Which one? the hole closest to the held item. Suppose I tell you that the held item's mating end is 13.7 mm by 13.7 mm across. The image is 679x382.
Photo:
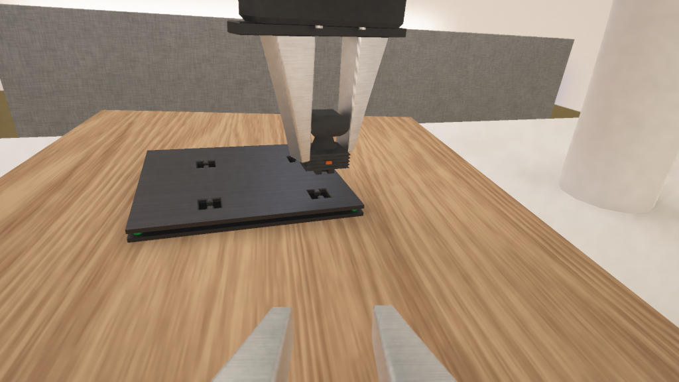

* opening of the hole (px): [319, 193]
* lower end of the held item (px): [322, 170]
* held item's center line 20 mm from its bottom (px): [323, 143]
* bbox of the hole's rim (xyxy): [307, 188, 330, 198]
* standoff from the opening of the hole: 0.019 m
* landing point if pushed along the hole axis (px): [320, 194]

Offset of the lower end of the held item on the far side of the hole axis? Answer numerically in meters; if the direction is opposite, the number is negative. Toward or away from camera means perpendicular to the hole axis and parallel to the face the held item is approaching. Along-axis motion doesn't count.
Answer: -0.001

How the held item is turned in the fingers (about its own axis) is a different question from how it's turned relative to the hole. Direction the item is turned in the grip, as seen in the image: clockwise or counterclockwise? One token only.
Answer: clockwise

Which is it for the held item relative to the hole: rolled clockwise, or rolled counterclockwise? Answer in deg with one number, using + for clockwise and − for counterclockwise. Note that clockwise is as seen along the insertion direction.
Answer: -1.1

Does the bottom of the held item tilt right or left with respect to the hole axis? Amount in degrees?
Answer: 0.0°
